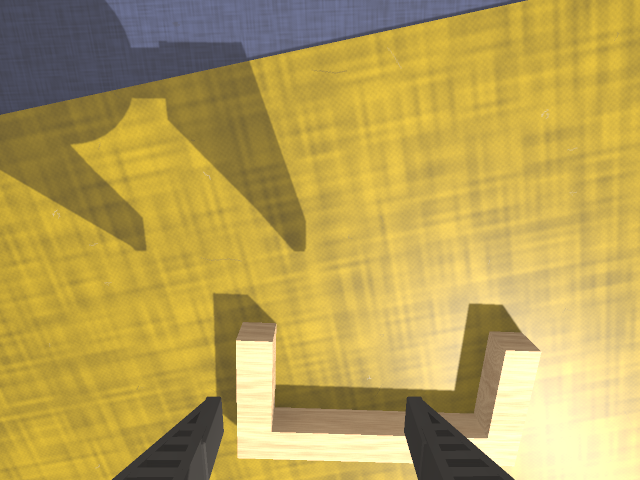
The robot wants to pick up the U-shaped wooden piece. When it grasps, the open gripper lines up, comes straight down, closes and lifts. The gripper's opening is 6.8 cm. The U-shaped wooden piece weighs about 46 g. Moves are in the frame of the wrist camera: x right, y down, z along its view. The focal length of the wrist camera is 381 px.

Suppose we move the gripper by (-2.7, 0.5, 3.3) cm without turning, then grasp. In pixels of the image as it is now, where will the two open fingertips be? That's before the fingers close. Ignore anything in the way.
(182, 391) and (329, 391)

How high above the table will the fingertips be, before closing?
2.7 cm

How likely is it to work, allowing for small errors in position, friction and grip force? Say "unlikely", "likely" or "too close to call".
unlikely
